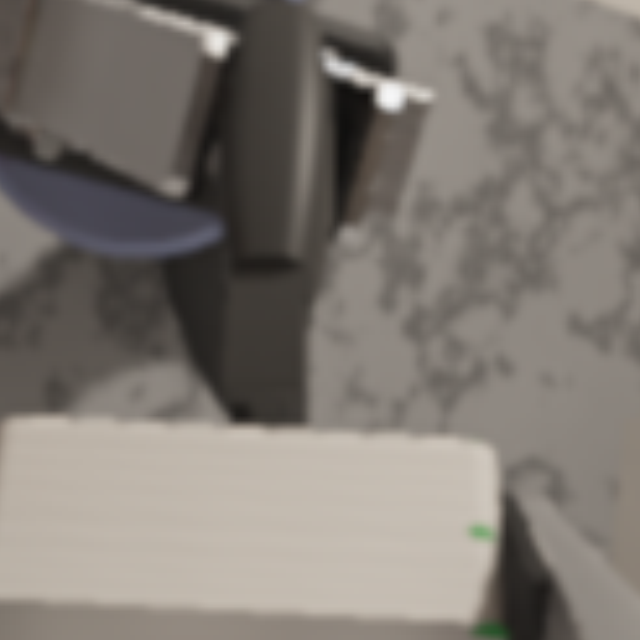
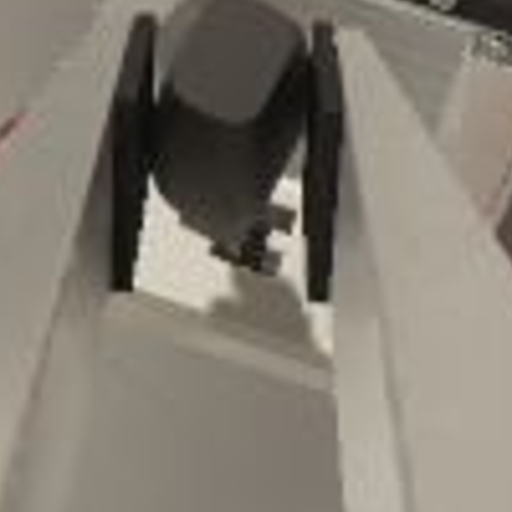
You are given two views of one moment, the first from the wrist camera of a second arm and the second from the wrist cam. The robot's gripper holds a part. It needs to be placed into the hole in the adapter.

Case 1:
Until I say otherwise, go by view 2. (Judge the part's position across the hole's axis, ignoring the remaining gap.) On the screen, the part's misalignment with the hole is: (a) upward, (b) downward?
(a) upward
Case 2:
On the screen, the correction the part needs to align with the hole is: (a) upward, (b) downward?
(b) downward
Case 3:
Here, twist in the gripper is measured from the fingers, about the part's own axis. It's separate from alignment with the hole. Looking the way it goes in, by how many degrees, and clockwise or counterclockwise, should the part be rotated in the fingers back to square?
It should be rotated 23° counterclockwise back to square.
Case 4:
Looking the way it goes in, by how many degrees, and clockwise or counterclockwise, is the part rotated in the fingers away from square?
It's rotated 23° clockwise away from square.
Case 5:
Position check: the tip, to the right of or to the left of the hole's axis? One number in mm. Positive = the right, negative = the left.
-3
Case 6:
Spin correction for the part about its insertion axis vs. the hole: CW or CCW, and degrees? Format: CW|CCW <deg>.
CCW 7
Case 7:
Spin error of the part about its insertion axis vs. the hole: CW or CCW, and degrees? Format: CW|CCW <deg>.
CW 7
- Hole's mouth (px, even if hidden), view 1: (224, 472)
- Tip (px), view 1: (266, 412)
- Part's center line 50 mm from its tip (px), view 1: (280, 80)
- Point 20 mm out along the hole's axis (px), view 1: (233, 316)
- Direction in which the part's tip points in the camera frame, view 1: [-0.02, 0.79, -0.61]
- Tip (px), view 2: (225, 211)
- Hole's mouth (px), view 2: (253, 233)
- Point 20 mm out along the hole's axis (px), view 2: (259, 196)
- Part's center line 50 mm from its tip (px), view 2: (232, 85)
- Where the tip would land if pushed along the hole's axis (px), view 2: (224, 225)
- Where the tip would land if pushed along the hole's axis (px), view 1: (263, 476)
